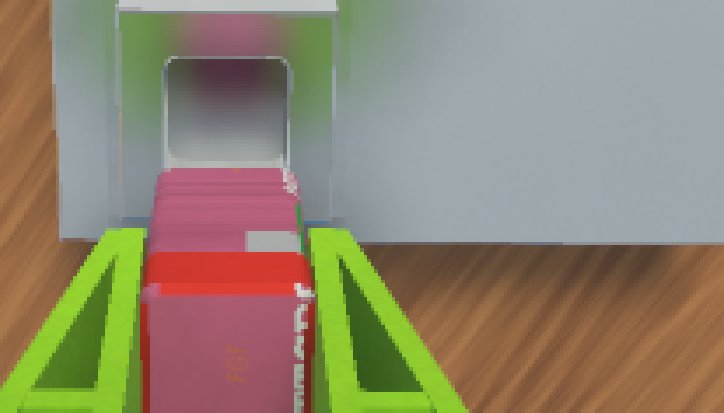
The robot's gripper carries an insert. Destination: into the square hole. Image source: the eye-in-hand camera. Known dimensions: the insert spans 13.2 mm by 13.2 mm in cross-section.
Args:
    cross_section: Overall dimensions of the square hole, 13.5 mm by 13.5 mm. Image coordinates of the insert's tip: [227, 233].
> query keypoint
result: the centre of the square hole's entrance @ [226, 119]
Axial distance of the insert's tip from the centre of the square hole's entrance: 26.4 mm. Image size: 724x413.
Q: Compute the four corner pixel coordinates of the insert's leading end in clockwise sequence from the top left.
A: [164, 174], [289, 174], [287, 290], [166, 290]
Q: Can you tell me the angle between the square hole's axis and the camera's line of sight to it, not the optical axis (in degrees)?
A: 14.9
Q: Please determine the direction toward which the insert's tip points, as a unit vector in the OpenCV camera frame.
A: [0.01, -0.39, 0.92]
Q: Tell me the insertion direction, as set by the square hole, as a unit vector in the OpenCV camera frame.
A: [0.01, -0.39, 0.92]
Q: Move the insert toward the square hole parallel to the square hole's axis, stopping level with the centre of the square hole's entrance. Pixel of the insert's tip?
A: [228, 155]
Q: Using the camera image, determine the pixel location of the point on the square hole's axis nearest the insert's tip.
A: [224, 192]
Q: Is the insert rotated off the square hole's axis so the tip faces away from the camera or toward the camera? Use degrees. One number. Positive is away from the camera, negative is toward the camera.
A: 0.0
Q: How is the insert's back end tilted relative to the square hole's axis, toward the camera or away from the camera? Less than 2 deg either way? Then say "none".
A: none
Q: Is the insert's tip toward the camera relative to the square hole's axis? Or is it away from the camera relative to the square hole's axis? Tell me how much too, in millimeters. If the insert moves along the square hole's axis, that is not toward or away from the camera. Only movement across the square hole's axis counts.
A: 4.0 mm away
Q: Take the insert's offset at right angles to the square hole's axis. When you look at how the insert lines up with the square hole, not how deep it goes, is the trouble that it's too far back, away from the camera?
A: Yes
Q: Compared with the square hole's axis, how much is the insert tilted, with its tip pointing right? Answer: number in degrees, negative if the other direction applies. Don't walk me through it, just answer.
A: -0.3
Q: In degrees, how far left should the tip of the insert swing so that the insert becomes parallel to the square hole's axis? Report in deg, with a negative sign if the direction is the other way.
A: -0.3
